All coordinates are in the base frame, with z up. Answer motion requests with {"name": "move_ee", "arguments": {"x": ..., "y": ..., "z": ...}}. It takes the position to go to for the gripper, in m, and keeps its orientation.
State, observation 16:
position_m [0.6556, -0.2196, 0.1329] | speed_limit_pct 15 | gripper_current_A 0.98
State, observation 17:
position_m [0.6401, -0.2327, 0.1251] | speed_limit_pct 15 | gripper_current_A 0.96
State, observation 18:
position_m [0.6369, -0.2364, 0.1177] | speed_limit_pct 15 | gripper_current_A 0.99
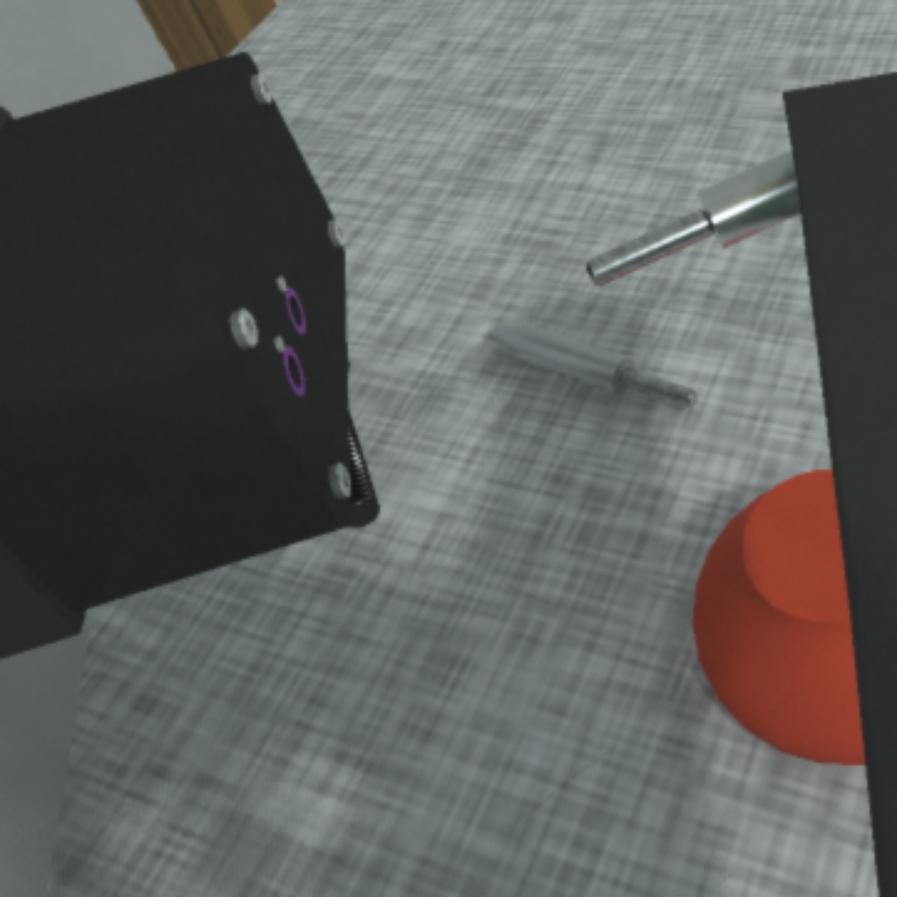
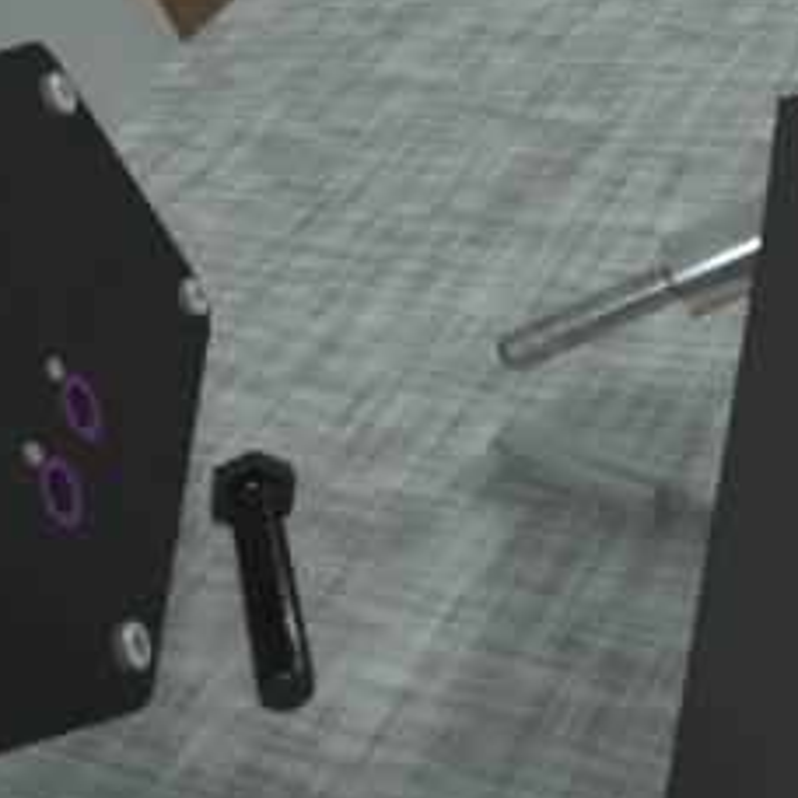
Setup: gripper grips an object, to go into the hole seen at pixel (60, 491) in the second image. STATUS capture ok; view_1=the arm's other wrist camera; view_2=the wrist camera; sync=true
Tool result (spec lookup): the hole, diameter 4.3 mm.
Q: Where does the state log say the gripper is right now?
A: [0.6369, -0.2364, 0.1177]
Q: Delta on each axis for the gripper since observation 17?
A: [-0.0032, -0.0037, -0.0074]
